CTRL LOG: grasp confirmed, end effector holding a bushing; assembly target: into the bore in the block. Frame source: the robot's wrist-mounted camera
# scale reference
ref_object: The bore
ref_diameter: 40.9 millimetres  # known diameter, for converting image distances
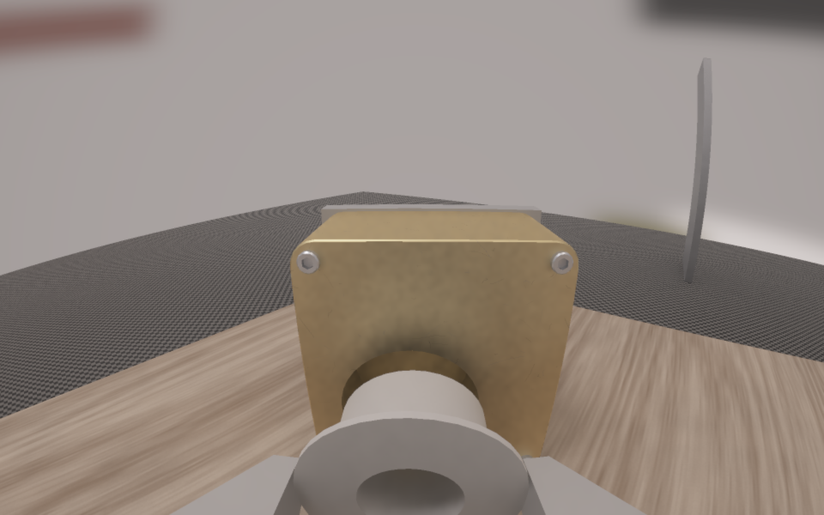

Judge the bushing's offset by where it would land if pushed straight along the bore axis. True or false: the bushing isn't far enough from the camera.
True

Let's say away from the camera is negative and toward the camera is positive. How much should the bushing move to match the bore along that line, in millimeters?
-1 mm

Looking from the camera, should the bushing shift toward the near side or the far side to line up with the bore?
Far side

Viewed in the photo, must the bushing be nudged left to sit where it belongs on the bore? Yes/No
Yes

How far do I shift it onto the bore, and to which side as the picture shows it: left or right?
1 mm to the left

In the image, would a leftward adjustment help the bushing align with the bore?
Yes
